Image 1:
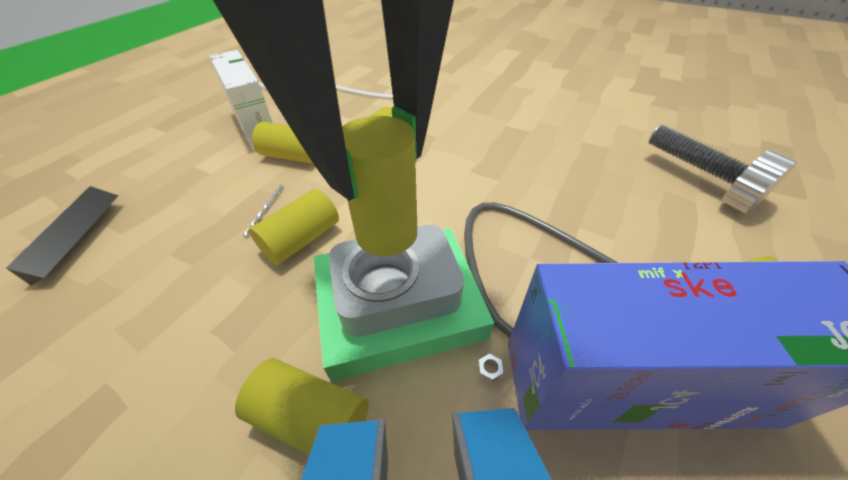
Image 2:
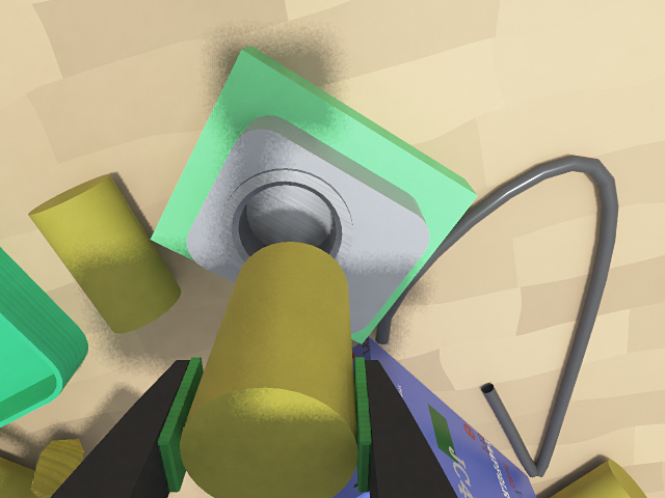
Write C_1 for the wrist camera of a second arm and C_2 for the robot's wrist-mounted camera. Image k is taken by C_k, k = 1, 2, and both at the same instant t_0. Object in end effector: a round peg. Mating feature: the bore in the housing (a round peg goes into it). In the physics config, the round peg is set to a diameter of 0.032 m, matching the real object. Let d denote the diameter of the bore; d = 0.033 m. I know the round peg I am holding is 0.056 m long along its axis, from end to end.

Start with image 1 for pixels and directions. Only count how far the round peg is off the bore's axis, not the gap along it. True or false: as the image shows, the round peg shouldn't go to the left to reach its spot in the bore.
False
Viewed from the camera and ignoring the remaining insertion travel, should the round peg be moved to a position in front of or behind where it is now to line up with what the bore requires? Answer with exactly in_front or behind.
behind
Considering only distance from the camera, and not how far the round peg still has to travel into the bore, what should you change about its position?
Move it farther from the camera
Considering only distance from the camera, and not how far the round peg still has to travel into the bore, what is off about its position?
It is too close to the camera
